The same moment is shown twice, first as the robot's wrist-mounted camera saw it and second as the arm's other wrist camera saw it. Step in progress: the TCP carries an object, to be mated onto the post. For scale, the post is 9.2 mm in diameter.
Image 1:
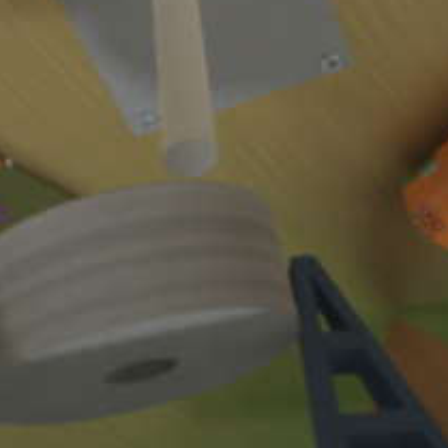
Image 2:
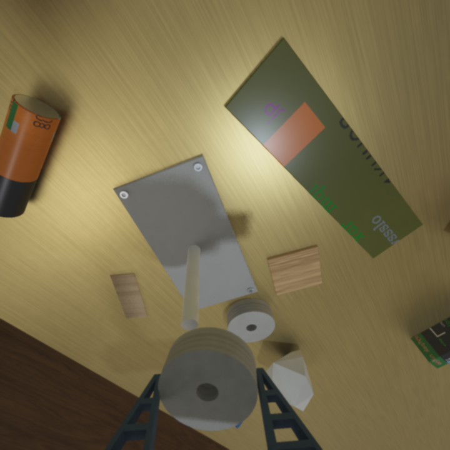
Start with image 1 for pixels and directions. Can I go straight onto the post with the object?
No. Tilt the object's rear end 7 degrees left and 17 degrees toward the camera, pivoting on its leading end. Move the object 11.1 mm right and 6.2 mm away from the camera. Then guide it straight on.
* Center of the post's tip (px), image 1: [190, 158]
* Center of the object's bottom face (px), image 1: [123, 248]
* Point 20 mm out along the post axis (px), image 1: [202, 274]
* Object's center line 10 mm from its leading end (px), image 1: [135, 327]
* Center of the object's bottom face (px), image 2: [211, 365]
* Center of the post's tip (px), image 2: [189, 324]
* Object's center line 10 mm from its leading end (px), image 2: [208, 382]
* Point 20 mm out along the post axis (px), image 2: [187, 361]
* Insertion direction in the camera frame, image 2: [-0.07, -0.52, 0.85]
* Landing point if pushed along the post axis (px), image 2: [210, 330]
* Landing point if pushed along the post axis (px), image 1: [122, 137]
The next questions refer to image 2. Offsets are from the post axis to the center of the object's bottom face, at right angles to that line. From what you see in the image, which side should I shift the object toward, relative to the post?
The left
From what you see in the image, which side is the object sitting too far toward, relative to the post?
The right
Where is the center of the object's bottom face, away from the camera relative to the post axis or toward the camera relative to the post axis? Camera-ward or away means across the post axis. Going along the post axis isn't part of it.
Away
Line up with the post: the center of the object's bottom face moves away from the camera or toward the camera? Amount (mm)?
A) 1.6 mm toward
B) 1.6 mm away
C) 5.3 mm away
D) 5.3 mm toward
D
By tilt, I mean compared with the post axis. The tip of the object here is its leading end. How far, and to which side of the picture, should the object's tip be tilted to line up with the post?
8° to the left
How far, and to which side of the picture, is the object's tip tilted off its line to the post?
8° to the right
